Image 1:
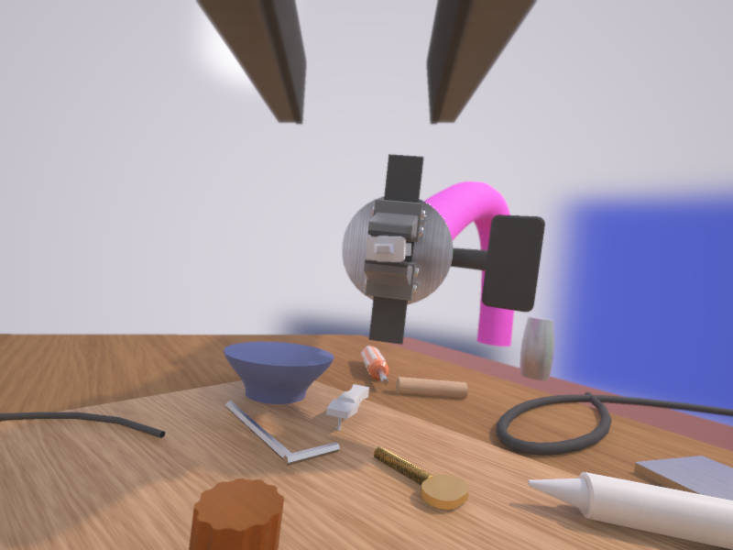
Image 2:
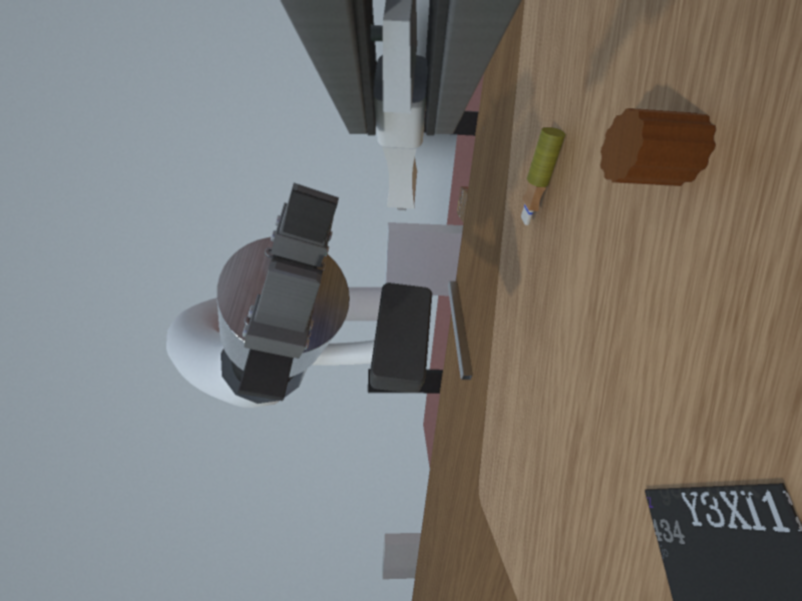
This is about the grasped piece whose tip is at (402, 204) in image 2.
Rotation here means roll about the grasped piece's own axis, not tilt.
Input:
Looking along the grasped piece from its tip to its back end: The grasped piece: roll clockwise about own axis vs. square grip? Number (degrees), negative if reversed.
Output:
-5
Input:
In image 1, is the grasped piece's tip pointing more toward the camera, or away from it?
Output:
toward
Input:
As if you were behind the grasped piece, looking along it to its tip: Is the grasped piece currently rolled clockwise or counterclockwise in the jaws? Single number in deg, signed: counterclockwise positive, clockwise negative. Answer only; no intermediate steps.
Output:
-5
